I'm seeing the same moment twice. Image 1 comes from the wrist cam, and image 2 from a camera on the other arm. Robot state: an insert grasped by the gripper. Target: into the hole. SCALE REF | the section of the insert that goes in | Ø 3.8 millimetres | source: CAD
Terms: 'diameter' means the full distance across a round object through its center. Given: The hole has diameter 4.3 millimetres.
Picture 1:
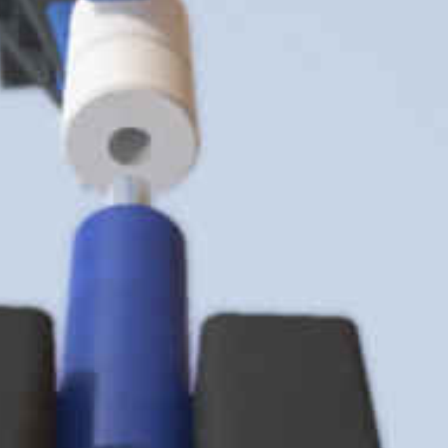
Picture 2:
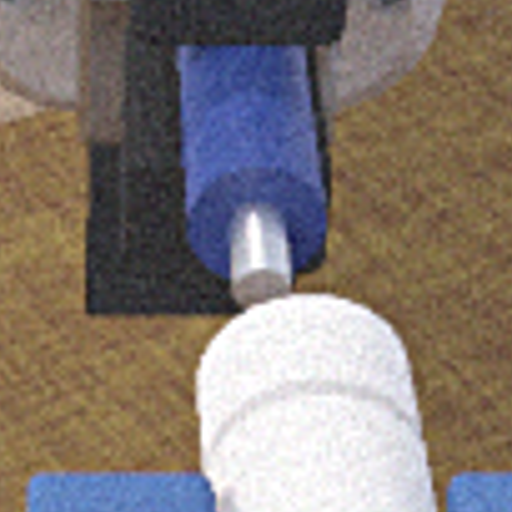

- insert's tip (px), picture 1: (131, 192)
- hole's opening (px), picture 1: (130, 147)
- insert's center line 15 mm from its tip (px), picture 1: (127, 316)
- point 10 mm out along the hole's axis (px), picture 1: (130, 213)
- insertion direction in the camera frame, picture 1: [-0.04, -0.70, 0.71]
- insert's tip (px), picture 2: (262, 291)
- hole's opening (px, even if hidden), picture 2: (302, 379)
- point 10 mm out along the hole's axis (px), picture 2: (289, 285)
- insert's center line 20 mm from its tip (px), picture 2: (247, 123)
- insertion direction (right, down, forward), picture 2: [0.00, 0.63, -0.78]
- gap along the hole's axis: 9.4 mm
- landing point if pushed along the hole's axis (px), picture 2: (273, 379)
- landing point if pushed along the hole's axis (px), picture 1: (131, 130)
